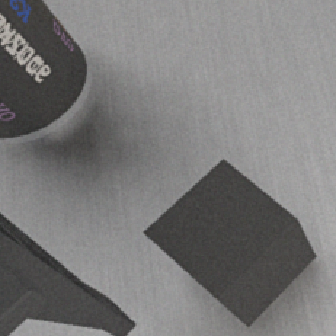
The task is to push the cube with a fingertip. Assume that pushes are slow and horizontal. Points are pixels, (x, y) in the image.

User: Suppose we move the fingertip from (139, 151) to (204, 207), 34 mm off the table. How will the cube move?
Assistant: It slides along with almost no turn.
